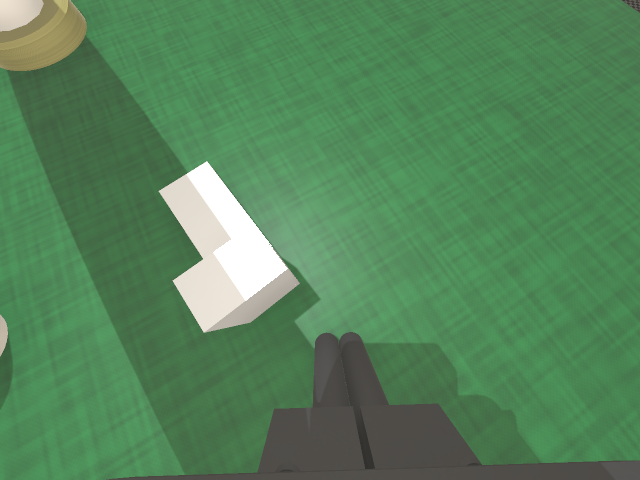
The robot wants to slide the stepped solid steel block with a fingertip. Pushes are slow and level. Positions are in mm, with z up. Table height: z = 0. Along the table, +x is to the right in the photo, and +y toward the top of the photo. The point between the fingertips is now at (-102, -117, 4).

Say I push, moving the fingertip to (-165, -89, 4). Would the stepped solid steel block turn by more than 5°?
Yes.

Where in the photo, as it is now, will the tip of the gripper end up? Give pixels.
(237, 295)

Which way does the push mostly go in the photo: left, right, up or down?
left

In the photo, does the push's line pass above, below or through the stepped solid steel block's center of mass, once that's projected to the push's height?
Below it

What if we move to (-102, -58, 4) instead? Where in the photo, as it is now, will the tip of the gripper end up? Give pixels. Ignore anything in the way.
(336, 248)

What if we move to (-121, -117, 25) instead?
(304, 349)

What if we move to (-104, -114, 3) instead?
(334, 338)
